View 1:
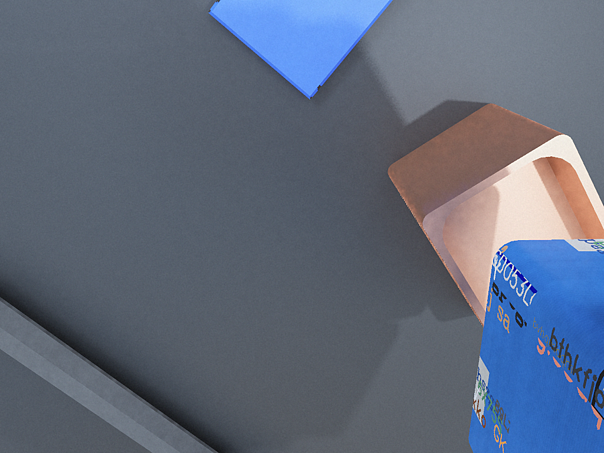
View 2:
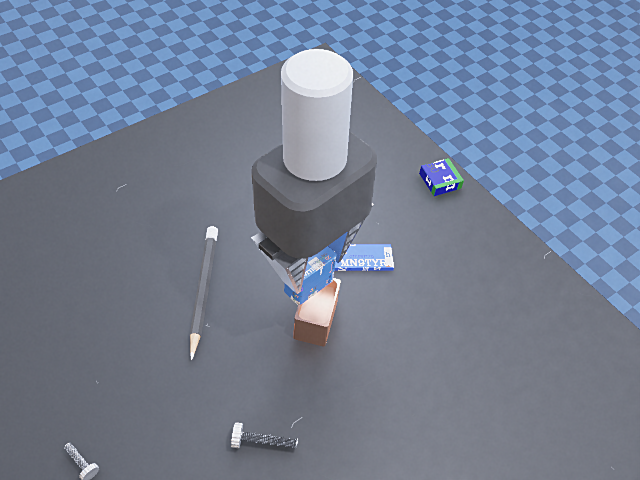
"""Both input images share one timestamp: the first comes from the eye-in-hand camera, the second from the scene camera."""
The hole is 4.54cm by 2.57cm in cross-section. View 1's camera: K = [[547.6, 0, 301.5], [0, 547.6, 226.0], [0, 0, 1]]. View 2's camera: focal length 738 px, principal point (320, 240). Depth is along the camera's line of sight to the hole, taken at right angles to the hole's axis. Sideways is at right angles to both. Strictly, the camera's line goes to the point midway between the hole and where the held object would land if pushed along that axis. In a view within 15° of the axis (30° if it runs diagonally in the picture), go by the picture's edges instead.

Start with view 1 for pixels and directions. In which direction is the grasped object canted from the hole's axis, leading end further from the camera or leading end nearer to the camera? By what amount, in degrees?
1° further
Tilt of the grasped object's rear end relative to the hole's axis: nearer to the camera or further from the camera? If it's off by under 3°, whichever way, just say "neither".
neither
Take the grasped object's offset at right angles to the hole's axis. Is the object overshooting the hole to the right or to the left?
left
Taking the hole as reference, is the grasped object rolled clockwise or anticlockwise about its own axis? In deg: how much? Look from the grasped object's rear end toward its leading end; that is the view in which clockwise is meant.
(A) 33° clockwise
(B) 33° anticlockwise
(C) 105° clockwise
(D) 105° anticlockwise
A
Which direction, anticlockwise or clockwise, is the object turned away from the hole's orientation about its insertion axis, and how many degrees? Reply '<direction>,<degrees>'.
clockwise,33
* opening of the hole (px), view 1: (547, 279)
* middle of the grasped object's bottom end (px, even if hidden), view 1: (540, 352)
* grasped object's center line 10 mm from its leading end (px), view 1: (570, 391)
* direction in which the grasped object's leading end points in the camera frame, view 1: [-0.03, -0.36, 0.93]
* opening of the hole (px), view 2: (318, 298)
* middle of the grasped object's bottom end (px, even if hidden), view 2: (308, 285)
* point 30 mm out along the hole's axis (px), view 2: (320, 279)
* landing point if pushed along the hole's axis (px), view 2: (307, 296)
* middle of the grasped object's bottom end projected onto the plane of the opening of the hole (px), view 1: (502, 302)
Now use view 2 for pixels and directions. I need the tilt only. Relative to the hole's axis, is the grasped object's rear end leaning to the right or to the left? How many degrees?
0°
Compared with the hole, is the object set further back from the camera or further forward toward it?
Further back
